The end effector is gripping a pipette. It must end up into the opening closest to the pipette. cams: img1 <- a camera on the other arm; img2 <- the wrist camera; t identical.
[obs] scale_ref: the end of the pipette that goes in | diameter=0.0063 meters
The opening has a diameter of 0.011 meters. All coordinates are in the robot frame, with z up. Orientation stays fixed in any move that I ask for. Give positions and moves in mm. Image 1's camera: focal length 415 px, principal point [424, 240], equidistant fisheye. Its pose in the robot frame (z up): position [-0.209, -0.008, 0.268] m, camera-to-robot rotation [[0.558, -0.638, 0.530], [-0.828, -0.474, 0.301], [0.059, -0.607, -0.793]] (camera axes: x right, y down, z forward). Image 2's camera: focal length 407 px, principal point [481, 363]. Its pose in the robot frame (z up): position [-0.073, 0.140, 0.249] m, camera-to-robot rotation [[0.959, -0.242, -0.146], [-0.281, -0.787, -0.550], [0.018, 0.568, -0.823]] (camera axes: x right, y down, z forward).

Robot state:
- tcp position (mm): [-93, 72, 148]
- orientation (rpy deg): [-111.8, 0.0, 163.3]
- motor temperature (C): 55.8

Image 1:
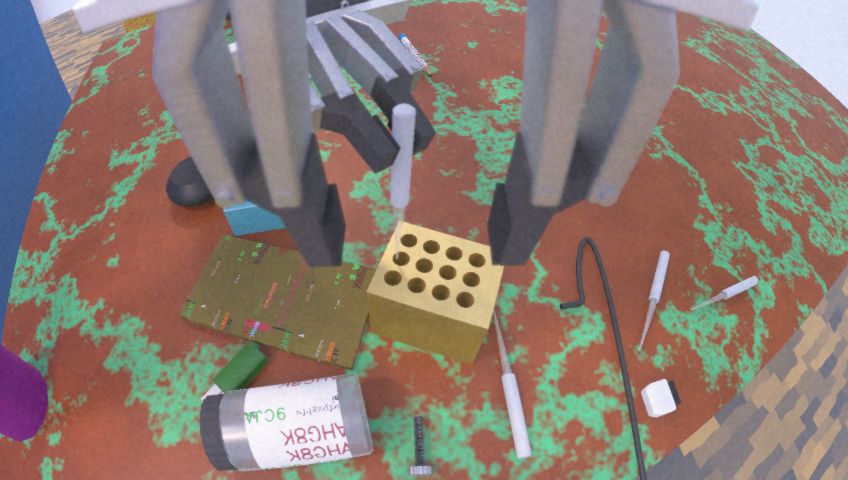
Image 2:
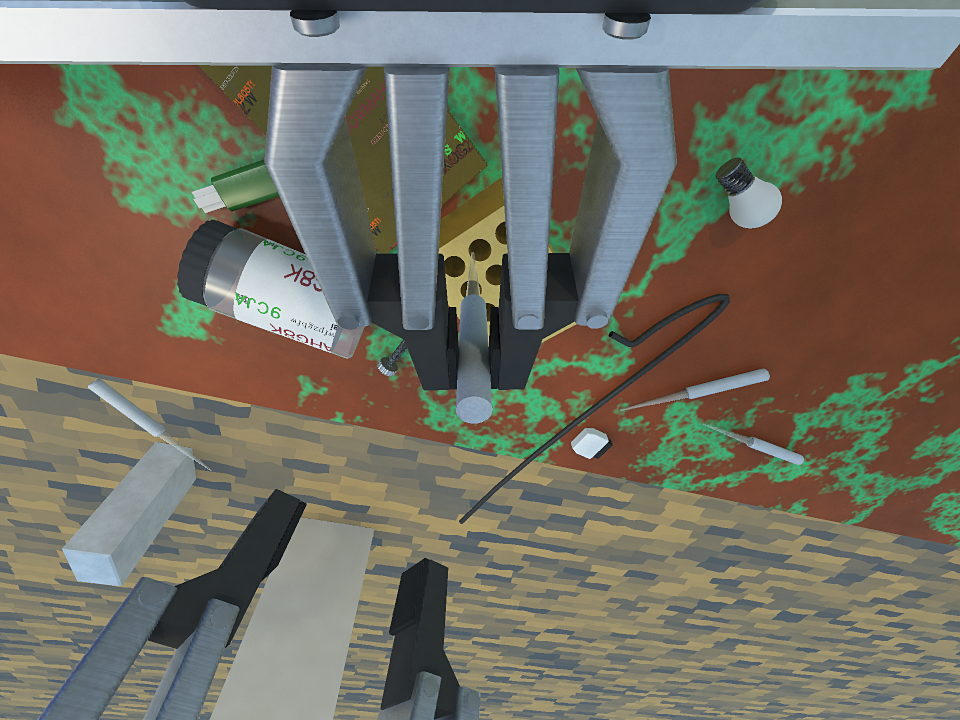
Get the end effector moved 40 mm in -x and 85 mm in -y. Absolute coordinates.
[-133, -13, 148]
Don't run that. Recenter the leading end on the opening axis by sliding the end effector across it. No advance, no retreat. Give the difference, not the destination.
[3, -1, 0]
